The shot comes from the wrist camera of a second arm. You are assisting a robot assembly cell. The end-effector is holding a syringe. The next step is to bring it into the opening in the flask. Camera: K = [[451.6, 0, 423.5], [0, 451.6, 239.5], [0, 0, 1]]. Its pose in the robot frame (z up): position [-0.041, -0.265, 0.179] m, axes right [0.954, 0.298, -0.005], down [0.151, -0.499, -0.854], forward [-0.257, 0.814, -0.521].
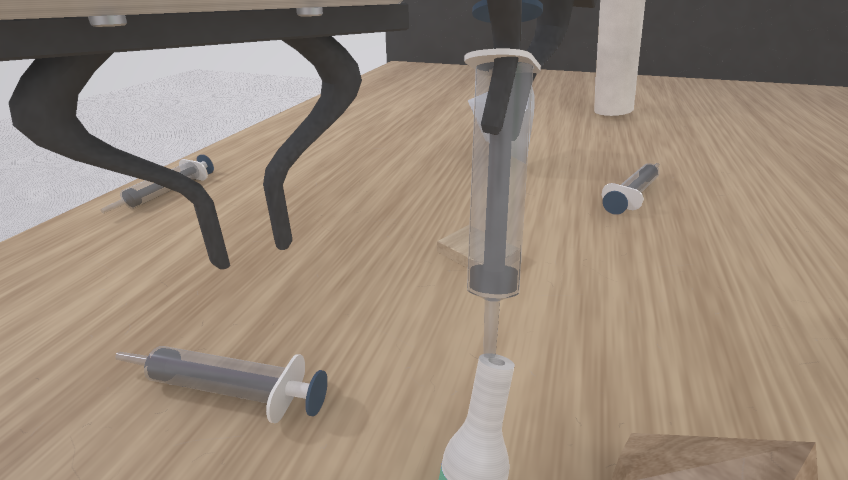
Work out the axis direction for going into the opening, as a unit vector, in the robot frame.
[-0.05, -0.40, -0.92]

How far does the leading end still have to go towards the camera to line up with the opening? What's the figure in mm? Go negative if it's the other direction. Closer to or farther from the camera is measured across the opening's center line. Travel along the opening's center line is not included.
+2.5

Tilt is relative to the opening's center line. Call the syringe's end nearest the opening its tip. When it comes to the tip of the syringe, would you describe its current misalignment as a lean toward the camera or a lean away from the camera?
Away

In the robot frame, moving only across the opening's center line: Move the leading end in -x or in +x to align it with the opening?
+x

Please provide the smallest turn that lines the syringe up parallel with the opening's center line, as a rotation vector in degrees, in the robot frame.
[-3, 7, -3]

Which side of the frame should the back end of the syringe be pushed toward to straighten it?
Right

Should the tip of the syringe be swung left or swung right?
It should be swung left.
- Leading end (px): (489,355)
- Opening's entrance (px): (496,361)
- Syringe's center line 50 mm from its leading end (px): (497,207)
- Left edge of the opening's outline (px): (488,359)
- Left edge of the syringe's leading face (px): (483,354)
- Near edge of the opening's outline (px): (496,364)
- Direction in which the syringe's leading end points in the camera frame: [-0.02, 0.98, 0.18]
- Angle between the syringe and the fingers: 11°
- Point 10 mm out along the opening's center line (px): (502,333)
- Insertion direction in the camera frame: [-0.16, 0.97, 0.17]
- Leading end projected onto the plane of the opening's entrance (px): (489,356)
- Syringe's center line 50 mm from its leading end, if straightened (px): (518,209)
